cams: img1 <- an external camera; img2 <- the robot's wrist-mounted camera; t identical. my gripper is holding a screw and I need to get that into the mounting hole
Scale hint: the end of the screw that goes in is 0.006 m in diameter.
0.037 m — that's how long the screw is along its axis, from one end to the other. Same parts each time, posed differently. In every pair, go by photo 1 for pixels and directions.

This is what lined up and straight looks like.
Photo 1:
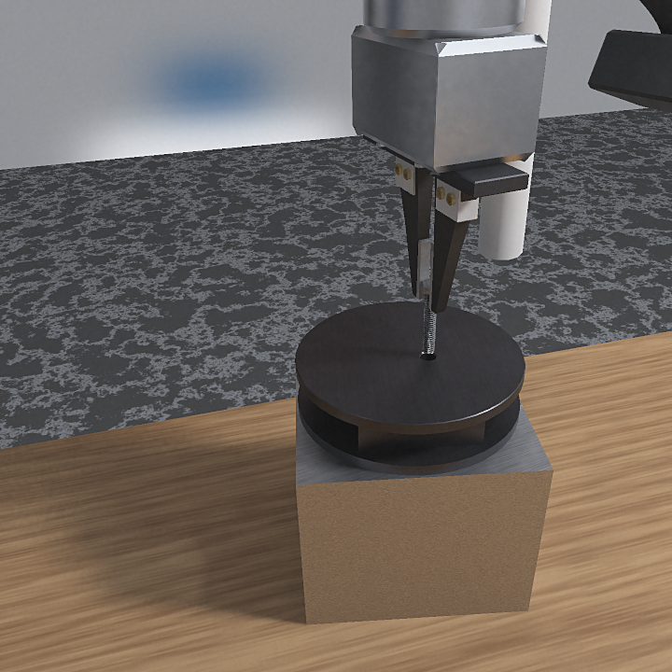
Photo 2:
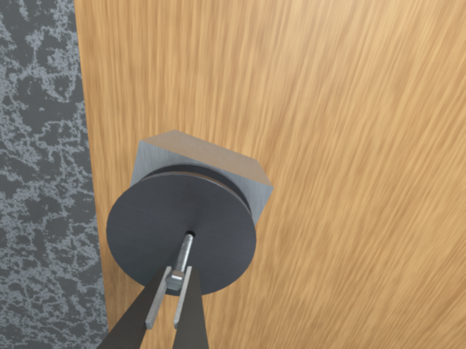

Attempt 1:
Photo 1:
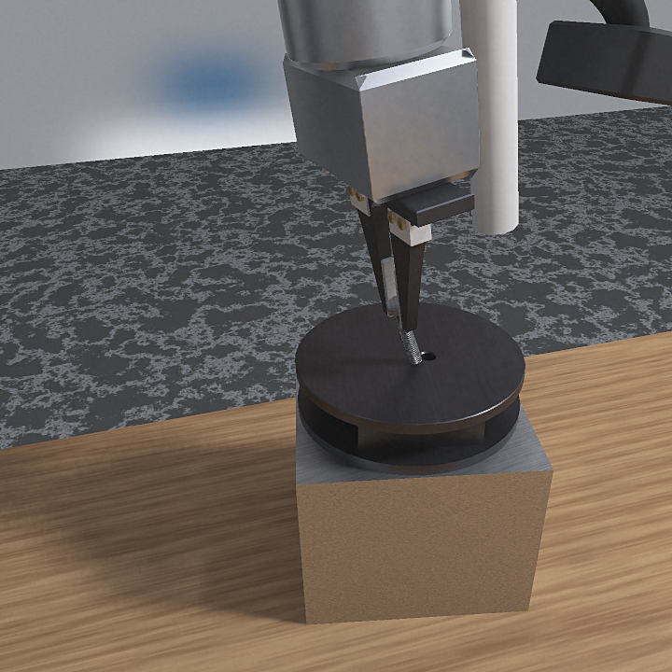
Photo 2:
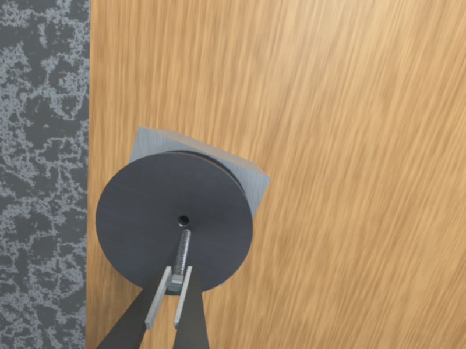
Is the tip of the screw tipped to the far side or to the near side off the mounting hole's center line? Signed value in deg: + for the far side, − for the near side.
12

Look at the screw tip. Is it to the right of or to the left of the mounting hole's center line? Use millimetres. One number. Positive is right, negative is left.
-5.7

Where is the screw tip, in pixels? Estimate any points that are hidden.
[416, 360]

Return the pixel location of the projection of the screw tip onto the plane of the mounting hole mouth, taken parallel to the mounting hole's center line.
[416, 362]

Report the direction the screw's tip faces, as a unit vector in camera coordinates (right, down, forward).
[0.32, 0.73, 0.61]

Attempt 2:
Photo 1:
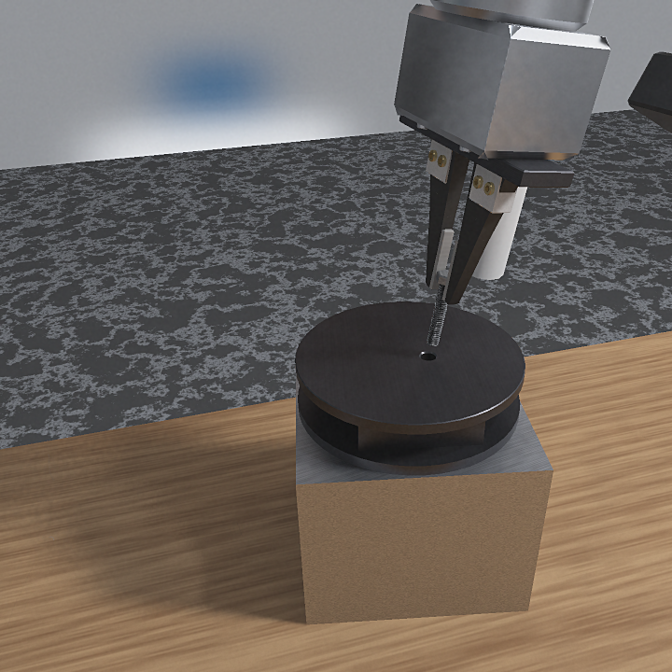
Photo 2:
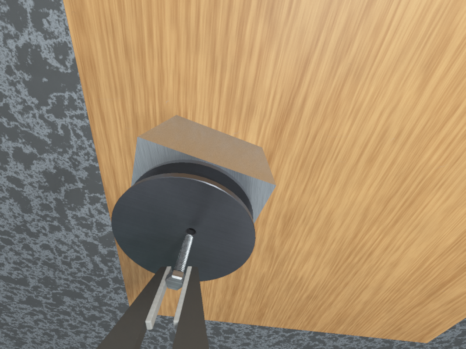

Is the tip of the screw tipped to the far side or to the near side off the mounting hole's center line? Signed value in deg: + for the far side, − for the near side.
-2

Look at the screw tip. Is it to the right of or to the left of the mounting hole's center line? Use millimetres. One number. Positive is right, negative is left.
1.7

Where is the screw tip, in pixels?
[432, 343]

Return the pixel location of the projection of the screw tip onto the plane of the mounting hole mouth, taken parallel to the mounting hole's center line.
[431, 355]

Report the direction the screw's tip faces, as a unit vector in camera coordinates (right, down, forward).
[-0.13, 0.86, 0.49]

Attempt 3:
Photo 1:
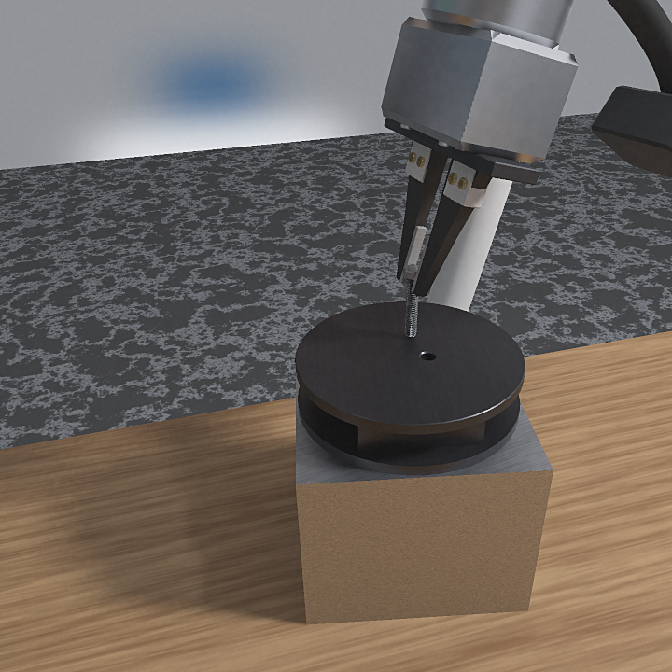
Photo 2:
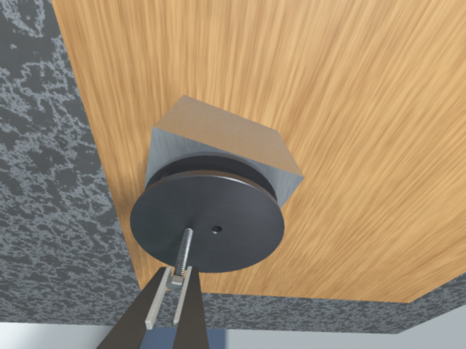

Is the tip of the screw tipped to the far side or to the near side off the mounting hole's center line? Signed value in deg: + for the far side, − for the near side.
-1

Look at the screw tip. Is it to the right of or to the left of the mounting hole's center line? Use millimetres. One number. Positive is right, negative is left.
-9.1

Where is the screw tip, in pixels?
[410, 334]

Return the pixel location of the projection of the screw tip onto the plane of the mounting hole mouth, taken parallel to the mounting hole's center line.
[410, 337]

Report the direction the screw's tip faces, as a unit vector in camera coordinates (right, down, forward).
[0.01, 0.87, 0.49]
